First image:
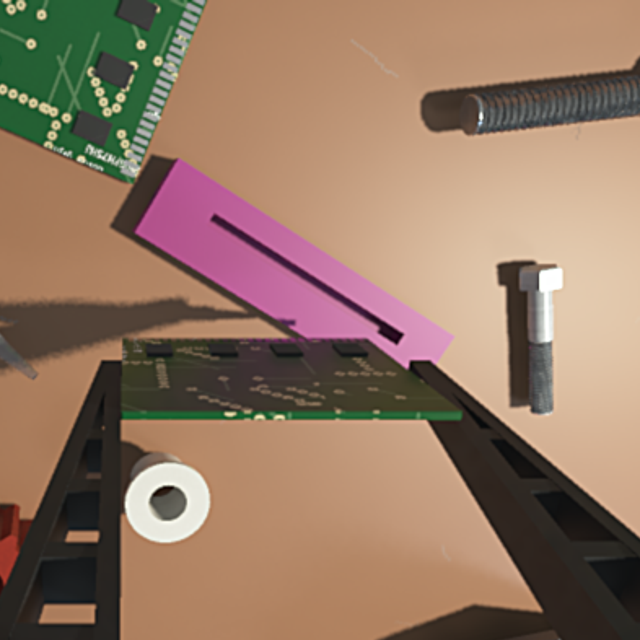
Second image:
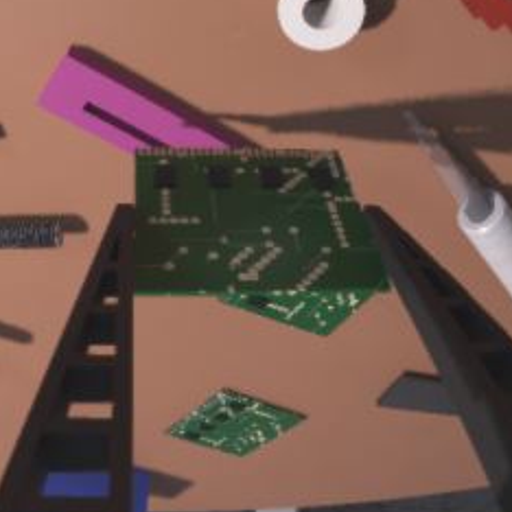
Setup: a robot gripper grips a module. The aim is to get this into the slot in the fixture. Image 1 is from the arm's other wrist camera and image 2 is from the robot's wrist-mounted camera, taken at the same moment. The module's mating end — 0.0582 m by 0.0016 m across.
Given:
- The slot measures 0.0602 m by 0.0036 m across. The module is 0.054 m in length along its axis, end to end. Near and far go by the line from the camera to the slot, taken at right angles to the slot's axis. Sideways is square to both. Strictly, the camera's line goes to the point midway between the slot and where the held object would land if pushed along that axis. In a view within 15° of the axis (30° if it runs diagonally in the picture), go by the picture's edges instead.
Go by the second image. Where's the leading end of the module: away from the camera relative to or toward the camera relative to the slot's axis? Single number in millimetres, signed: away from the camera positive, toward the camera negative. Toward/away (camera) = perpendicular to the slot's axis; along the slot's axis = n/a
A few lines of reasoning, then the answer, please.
The second image: leading end at x=238, y=149, slot at x=169, y=151
The first image: leading end at x=244, y=340, slot at x=308, y=281
Let g be the gap along the axis, d the offset away from the second image's camera, and s the offset to the right in the second image
s ≈ 20.1 mm
In the second image it looks -2.2 mm out along the axis: 0.62 g + 0.78 d - 0.07 s = -2.2
In the first image it looks 17.9 mm across the axis (down is positive): -0.93 d + 0.37 s = 17.9
Solving: g = 12.9 mm, d = -11.3 mm
So: -11.3
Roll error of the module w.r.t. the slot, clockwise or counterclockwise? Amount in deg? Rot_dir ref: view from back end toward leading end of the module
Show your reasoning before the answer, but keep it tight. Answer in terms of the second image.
Across its leading end, its midline runs from x=137, y=149 to x=334, y=151
Matched to the slot, that would run from x=152, y=104 to x=311, y=191
So it's rolled about 31° counterclockwise
So: 31 deg counterclockwise
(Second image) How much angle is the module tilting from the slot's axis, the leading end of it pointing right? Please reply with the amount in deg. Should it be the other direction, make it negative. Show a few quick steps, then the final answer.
Leading end at x=238, y=149
50 mm back along its center line: x=265, y=281
If it were straight, that would be at x=242, y=288
The difference has a component of 21.7 px right
At about 4.46 px/mm, that's 21.7 / 4.46 = 4.9 mm
Its back end leans asin(4.9 / 50) = 6° that way, so its leading end points left
So: -6
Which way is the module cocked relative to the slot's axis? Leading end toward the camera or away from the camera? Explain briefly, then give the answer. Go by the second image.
Leading end at x=238, y=149
50 mm back along its center line: x=265, y=281
If it were straight, that would be at x=242, y=288
The difference has a component of 6.7 px toward the camera
At about 2.92 px/mm, that's 6.7 / 2.92 = 2.3 mm
Its back end leans asin(2.3 / 50) = 3° that way, so its leading end points away from the camera
So: Away
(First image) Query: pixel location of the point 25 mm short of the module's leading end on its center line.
x=262, y=369
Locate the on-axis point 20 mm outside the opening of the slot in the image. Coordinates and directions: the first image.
x=337, y=291
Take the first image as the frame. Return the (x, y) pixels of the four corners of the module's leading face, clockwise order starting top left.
x=125, y=337, x=362, y=337, x=361, y=343, x=125, y=343
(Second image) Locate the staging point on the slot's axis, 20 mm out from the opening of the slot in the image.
x=165, y=194
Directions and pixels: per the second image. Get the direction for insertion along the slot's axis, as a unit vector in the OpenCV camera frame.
[0.10, -0.71, 0.70]
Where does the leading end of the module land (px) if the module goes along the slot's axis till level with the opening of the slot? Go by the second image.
x=236, y=123
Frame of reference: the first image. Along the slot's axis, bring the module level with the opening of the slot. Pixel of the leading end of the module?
x=231, y=330
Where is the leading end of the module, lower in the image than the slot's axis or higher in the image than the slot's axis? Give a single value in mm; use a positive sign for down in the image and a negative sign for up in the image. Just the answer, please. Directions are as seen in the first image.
19.9
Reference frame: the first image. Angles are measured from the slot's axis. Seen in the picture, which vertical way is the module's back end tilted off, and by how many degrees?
Down, 5°
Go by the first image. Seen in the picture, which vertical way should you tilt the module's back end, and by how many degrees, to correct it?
Up, 5°
